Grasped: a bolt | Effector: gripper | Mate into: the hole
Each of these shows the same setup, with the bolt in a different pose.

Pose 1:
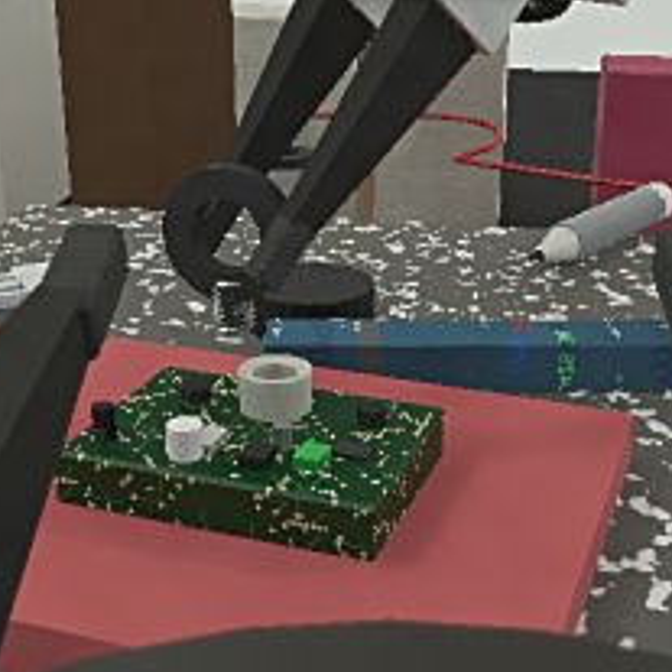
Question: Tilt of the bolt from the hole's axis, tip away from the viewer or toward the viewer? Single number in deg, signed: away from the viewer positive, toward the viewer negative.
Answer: -2
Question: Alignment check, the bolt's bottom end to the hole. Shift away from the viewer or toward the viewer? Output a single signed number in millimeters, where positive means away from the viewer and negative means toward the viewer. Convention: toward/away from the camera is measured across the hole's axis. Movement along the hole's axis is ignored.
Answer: -14
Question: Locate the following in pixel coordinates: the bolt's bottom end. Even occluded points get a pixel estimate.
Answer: (234, 326)
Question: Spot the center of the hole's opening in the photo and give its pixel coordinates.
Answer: (275, 368)

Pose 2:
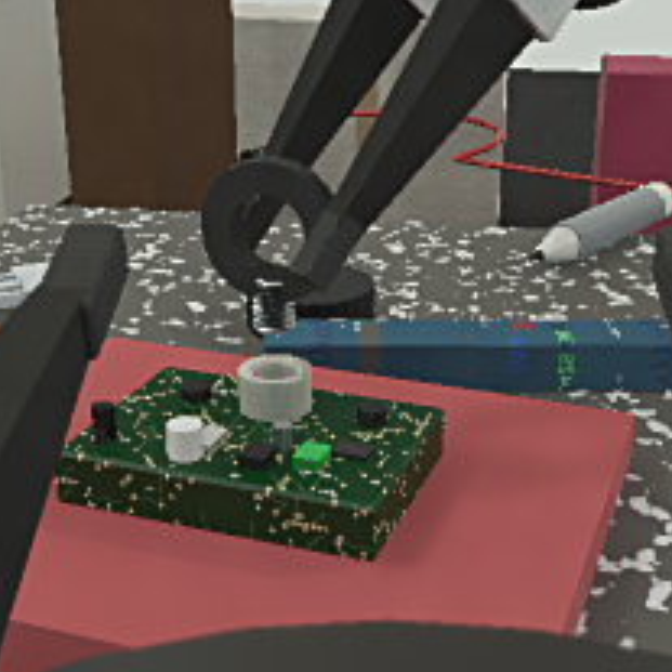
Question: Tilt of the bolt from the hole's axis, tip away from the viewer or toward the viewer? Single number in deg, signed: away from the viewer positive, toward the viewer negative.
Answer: 0
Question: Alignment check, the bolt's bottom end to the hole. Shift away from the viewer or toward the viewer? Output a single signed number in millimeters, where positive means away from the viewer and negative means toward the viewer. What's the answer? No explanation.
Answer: 0
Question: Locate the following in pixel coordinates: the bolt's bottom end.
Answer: (274, 326)
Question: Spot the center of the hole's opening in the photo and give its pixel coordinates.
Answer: (275, 368)

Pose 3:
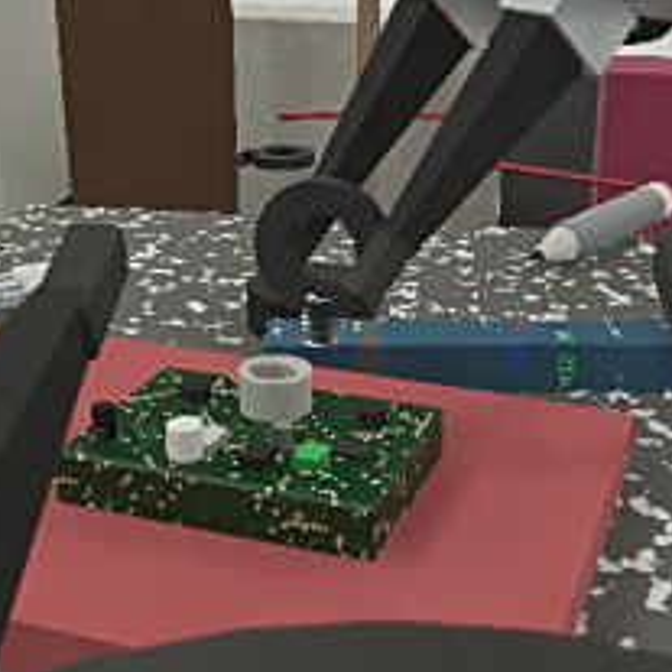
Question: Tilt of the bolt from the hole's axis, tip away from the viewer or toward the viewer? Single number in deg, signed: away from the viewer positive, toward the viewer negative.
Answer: 0
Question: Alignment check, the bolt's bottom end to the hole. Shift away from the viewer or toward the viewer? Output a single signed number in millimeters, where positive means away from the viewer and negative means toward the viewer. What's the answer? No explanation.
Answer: -7
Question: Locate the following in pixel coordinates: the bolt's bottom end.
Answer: (320, 340)
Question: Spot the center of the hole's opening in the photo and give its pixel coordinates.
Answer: (275, 368)
